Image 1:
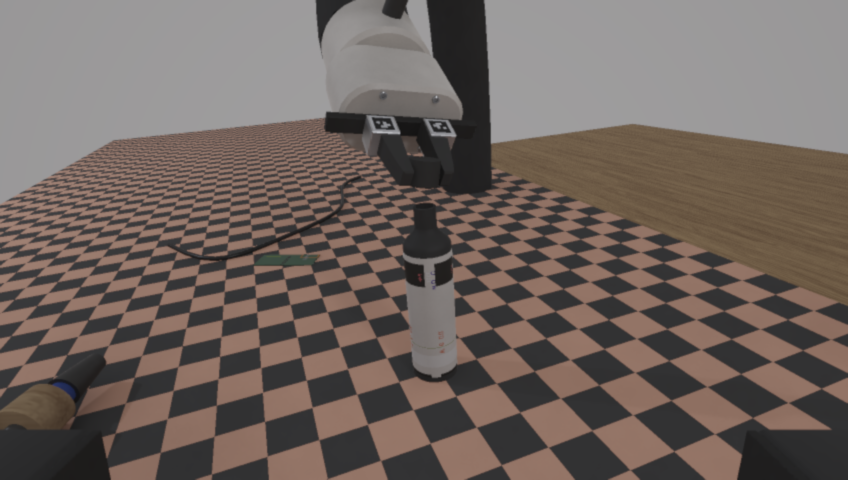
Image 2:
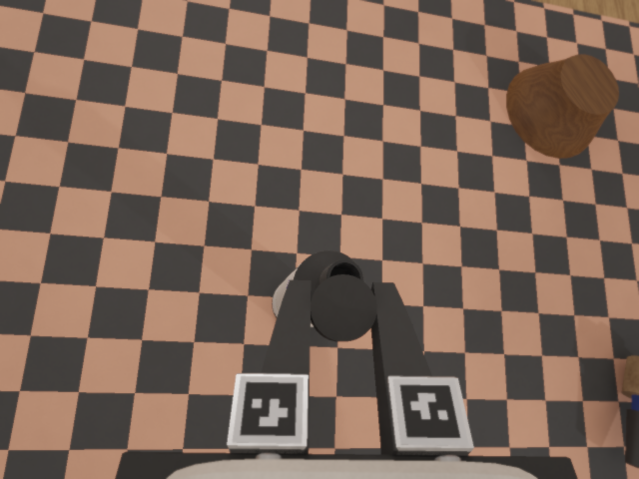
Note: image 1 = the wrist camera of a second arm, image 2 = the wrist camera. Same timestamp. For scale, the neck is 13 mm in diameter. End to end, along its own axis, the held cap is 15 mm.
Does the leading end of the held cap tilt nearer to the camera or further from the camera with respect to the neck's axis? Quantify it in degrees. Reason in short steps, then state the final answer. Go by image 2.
If it were straight, the held cap would be seen about 15° from end-on
It's seen about 6° from end-on
Its rear end leans 15 - 6 = 9° nearer to the camera, so its leading end points further from the camera
Final answer: further, 9°

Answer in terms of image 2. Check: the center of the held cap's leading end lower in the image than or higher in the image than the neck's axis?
lower

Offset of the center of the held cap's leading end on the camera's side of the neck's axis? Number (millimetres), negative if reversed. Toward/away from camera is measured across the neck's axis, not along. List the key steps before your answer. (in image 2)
Image 2: leading end at (339, 311), neck at (345, 277)
Image 1: leading end at (422, 185), neck at (424, 205)
Let g be the gap along the axis, d the offset away from image 2's camera, and s the offset downward in image 2
s ≈ 9.3 mm
In image 2 it looks -6.6 mm out along the axis: 0.29 g + 0.95 d - 0.1 s = -6.6
In image 1 it looks 11.9 mm out along the axis: 0.95 g - 0.21 d + 0.22 s = 11.9
Solving: g = 8.5 mm, d = -8.6 mm
Final answer: 8.6

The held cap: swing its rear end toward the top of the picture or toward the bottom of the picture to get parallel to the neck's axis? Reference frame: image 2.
down

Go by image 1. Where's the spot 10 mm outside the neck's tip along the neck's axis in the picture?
(423, 188)

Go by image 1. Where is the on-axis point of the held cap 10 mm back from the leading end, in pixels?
(424, 168)

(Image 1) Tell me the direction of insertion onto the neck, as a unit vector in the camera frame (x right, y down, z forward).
[0.07, 0.93, 0.37]

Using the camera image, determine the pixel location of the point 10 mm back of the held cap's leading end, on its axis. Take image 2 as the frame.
(342, 309)

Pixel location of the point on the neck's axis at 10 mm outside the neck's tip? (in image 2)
(353, 273)

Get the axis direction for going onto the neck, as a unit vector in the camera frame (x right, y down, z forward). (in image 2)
[-0.20, 0.22, 0.95]

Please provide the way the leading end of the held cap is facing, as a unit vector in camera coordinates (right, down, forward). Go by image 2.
[-0.04, 0.23, 0.97]

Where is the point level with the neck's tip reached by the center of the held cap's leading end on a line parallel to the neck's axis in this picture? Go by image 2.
(332, 313)

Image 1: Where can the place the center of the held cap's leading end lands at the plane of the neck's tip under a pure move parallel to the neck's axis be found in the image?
(423, 199)
